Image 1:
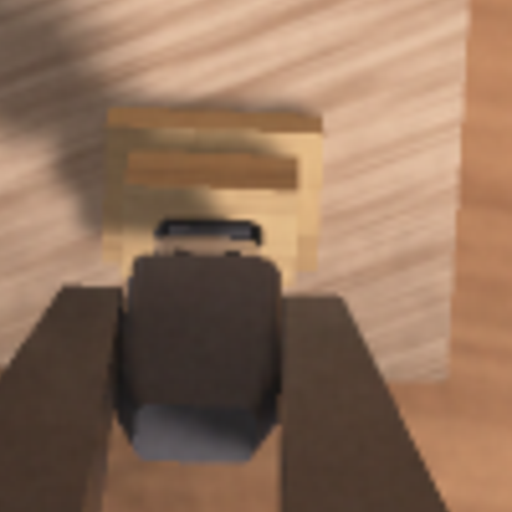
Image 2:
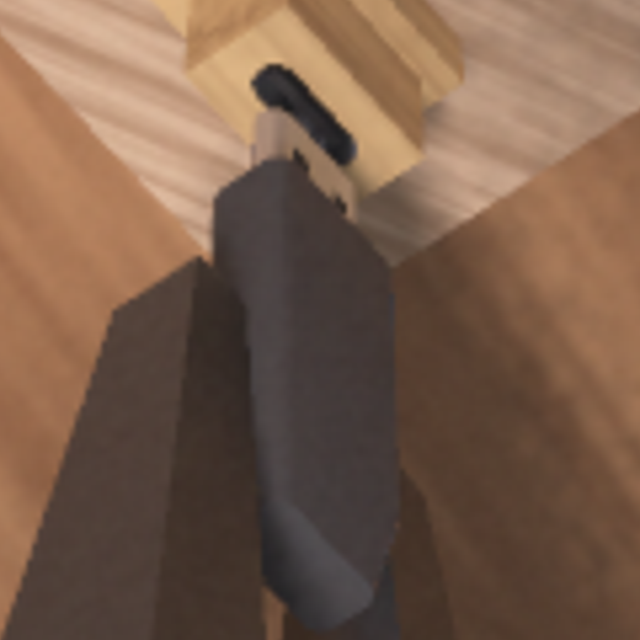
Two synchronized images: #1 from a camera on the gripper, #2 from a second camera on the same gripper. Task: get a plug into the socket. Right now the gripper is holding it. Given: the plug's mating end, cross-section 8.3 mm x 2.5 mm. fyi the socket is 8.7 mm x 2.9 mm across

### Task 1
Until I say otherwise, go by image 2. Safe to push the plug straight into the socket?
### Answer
Yes. It's lined up and straight, so slide it straight in.
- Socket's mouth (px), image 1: x=209, y=235
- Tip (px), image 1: x=207, y=252
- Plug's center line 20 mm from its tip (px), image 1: x=200, y=359
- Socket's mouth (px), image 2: x=304, y=116
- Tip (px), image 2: x=303, y=156
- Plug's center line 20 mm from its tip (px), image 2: x=301, y=394
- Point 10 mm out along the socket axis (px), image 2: x=304, y=224
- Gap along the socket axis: 4 mm
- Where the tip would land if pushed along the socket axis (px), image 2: x=304, y=117
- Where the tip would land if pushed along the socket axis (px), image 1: x=209, y=234
